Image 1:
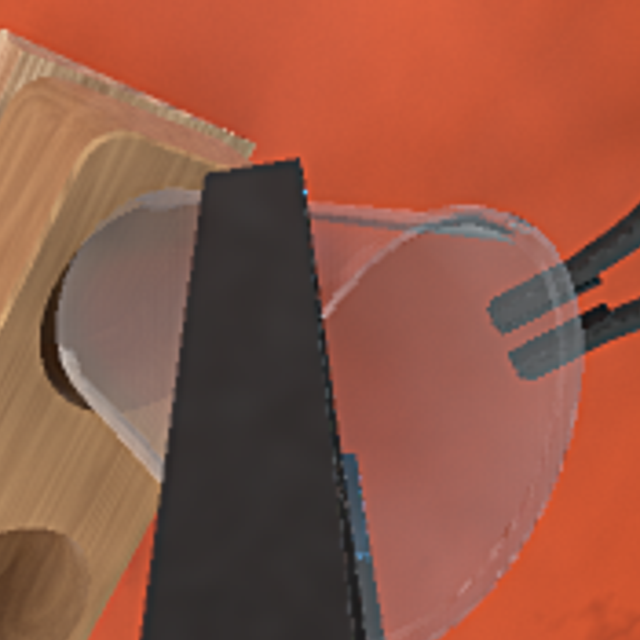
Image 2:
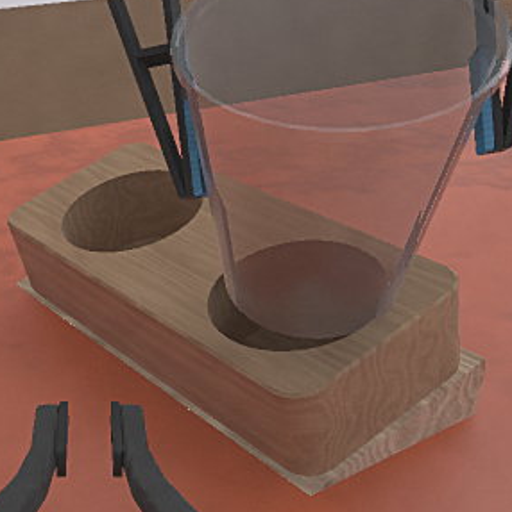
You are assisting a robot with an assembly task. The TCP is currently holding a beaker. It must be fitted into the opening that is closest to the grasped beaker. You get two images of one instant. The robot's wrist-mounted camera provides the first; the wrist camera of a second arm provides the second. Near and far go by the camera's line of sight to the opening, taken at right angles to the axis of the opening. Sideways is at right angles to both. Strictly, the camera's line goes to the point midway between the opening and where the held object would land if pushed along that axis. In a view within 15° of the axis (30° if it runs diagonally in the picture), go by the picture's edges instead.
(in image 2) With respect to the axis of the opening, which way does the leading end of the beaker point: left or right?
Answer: Left
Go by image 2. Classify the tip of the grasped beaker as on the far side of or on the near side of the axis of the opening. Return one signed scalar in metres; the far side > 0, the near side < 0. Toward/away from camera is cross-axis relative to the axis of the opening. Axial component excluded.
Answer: -0.0005
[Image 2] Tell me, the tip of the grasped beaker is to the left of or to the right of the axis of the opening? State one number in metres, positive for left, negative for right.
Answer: -0.0039
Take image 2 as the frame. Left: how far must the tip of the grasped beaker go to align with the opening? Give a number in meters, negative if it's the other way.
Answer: 0.0039
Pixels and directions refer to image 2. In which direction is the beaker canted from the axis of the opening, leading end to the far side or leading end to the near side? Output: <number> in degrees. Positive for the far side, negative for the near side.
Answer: 8
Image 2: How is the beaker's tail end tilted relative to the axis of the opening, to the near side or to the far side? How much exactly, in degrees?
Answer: Near side, 8 deg
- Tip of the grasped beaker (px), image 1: (160, 304)
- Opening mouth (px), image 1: (150, 309)
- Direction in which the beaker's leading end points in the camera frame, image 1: [-0.60, -0.22, 0.77]
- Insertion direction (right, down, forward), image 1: [-0.54, -0.42, 0.73]
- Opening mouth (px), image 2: (295, 292)
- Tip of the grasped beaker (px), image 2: (310, 275)
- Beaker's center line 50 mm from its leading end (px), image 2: (332, 79)
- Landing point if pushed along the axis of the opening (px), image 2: (312, 290)
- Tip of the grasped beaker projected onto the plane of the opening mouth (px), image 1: (146, 291)
